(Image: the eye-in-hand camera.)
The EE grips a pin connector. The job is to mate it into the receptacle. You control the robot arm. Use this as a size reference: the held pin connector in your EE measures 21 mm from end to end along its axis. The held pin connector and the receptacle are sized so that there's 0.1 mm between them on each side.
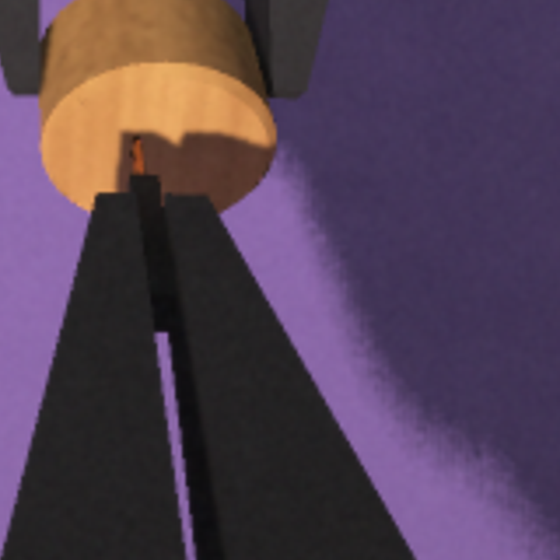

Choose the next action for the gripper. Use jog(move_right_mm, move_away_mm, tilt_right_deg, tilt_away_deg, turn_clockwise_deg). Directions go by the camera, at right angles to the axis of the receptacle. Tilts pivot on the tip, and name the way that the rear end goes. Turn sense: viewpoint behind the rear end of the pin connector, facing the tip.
jog(0.0, 0.0, 0, 0, 0)
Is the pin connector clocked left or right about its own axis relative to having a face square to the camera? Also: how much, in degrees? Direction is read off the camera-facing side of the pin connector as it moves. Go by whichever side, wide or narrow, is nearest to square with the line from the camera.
Unclear from this view: probably between 16° left and 26° right. A closer look or another angle would help.
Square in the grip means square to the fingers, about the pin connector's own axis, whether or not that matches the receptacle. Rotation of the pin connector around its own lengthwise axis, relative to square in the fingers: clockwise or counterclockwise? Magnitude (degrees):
Hard to tell from this view: somewhere between 14° clockwise and 28° counterclockwise. I'd look again from closer, or from another side.
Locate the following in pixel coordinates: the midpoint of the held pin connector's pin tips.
(137, 150)
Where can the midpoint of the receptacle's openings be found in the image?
(136, 146)
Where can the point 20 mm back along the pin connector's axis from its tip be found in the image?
(156, 303)
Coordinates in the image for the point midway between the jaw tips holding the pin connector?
(146, 222)
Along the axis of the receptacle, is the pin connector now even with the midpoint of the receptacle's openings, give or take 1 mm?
Yes
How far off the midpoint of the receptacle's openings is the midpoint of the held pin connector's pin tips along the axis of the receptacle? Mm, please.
0.5 mm
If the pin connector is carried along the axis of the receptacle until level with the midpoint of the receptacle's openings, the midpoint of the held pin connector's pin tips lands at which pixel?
(136, 146)
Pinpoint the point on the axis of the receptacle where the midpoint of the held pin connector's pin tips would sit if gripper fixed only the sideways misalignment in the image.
(137, 150)
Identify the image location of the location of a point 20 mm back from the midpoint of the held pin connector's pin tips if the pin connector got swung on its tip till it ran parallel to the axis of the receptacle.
(157, 303)
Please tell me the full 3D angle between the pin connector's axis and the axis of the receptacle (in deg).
0°
